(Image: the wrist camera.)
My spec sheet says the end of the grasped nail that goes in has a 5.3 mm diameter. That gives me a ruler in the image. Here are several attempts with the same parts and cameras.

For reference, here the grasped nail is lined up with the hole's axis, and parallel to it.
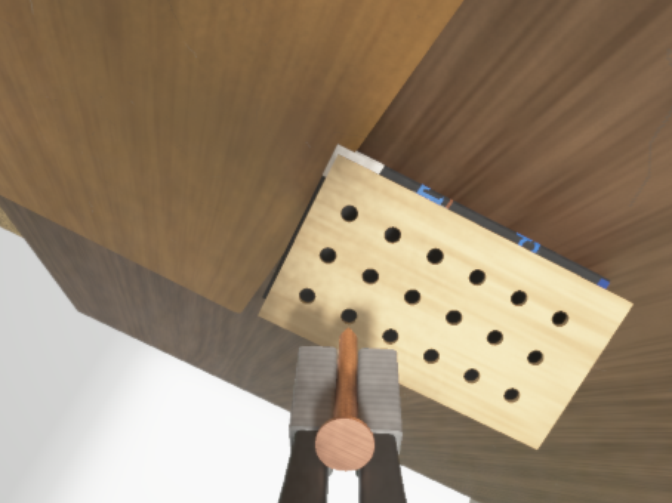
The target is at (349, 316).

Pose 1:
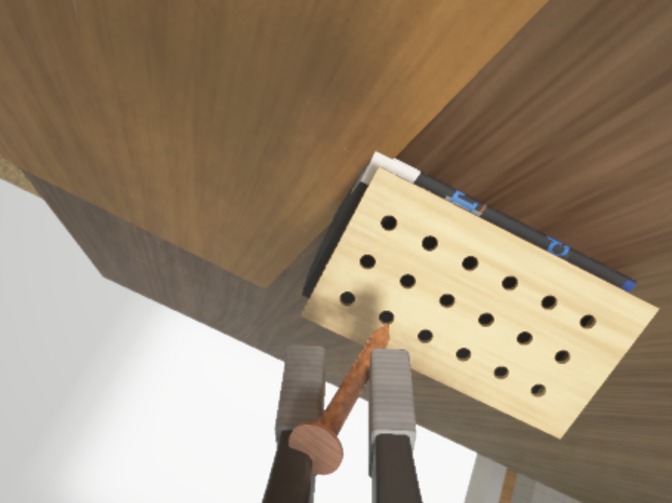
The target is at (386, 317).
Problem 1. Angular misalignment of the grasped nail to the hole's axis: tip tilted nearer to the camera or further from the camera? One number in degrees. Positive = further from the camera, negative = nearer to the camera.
2.3
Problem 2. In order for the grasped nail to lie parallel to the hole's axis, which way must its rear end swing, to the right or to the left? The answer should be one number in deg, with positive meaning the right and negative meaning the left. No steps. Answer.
16.8
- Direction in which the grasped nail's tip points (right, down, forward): [0.34, -0.25, 0.91]

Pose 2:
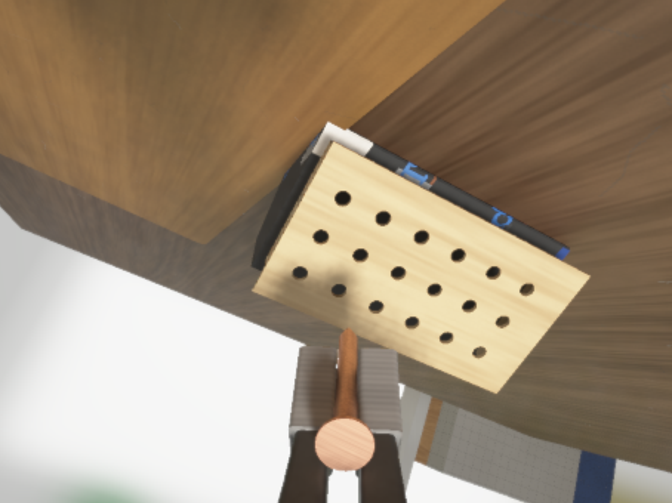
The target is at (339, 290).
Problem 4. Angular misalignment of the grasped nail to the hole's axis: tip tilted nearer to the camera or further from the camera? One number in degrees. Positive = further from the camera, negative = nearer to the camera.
12.3
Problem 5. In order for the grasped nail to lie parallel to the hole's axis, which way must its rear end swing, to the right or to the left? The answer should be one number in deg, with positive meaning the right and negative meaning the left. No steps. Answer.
4.3
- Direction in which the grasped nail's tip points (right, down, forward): [0.03, -0.19, 0.98]

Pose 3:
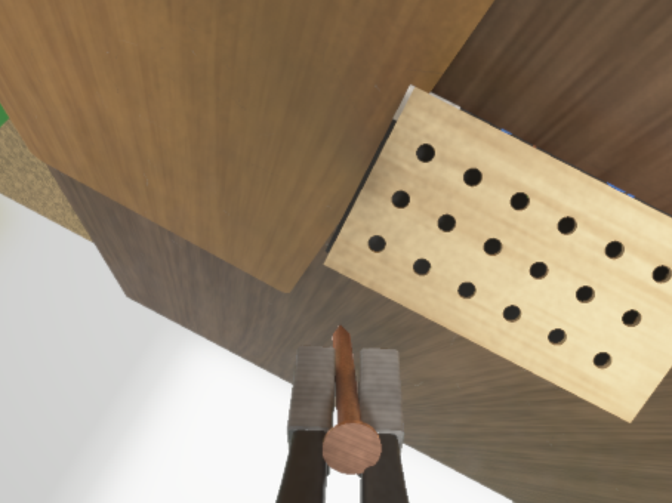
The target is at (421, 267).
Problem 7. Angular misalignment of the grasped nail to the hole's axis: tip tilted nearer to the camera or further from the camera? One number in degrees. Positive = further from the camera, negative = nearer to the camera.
-1.4
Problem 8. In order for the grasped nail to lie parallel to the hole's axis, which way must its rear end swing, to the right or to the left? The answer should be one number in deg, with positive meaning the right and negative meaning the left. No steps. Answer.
-8.6
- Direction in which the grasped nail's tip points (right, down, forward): [-0.04, -0.22, 0.97]

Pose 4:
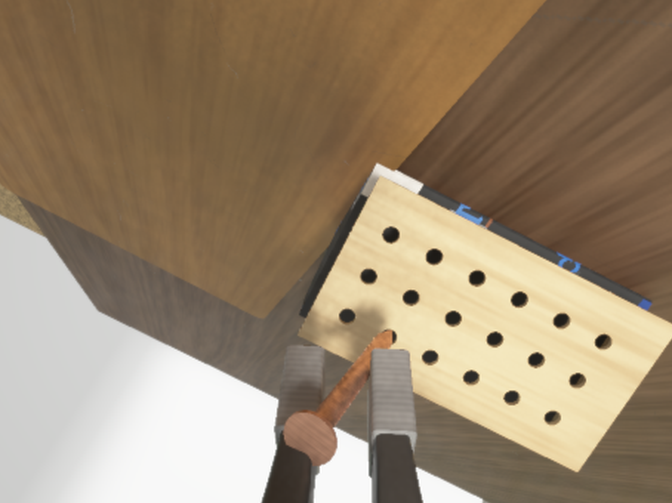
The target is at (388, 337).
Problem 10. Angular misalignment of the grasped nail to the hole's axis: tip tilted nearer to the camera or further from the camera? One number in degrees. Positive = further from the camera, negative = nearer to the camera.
2.5
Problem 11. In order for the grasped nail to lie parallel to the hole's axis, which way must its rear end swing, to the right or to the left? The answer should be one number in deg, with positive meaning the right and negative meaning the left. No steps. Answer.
18.9
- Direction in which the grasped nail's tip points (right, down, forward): [0.38, -0.18, 0.91]

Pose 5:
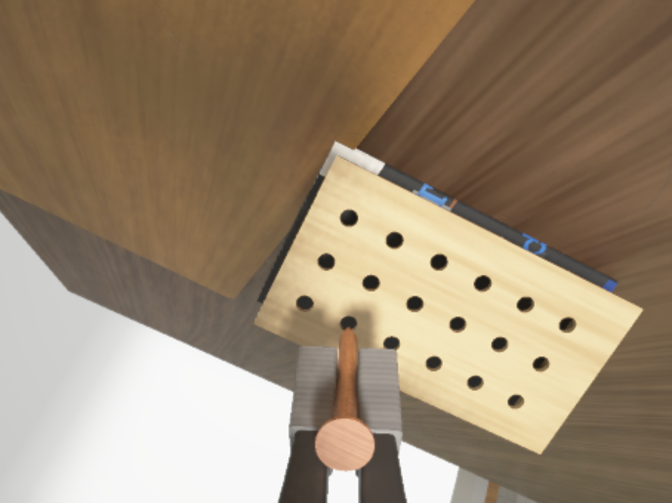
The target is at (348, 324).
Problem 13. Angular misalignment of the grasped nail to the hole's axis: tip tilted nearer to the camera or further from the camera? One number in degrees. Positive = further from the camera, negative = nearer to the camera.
3.3
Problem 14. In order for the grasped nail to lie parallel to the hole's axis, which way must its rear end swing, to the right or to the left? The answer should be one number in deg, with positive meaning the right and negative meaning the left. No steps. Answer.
0.9
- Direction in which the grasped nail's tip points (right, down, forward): [0.03, -0.19, 0.98]
